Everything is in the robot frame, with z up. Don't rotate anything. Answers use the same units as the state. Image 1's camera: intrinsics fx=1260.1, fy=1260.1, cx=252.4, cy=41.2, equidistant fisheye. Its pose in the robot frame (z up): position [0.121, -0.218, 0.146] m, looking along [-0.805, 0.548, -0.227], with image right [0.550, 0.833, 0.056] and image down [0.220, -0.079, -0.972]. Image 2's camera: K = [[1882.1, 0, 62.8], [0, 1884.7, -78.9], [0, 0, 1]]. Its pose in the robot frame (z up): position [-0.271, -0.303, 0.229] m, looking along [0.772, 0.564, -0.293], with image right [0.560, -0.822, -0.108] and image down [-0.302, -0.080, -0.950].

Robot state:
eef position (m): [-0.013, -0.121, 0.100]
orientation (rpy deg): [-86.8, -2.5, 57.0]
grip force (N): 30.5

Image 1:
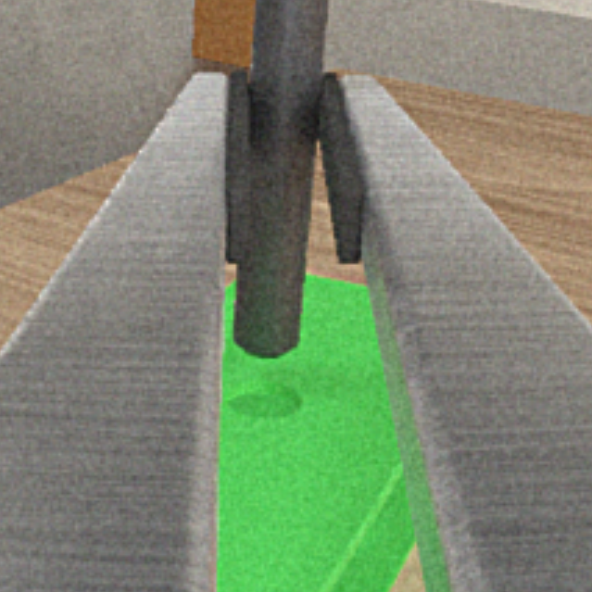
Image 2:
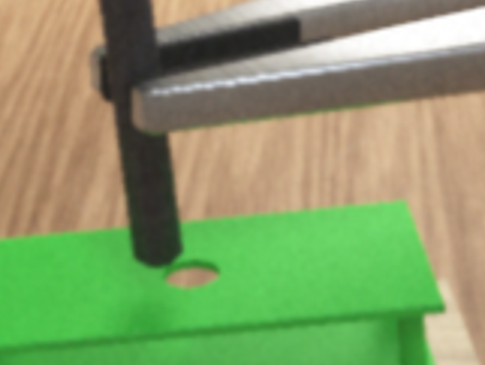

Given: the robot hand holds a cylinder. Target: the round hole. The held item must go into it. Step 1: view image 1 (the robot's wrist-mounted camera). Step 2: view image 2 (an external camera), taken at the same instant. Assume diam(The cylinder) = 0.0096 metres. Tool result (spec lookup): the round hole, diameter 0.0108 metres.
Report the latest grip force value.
30.5 N
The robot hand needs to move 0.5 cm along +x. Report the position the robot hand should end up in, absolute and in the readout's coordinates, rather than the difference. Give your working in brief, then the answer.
Now at [-0.013, -0.121, 0.100]
Move by [0.005, 0.000, 0.000]
x: -0.013 + 0.005 = -0.008
y: -0.121 + 0.000 = -0.121
z: 0.100 + 0.000 = 0.100
Final answer: [-0.008, -0.121, 0.100]
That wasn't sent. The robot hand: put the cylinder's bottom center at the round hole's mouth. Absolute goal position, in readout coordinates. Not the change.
[-0.008, -0.124, 0.095]
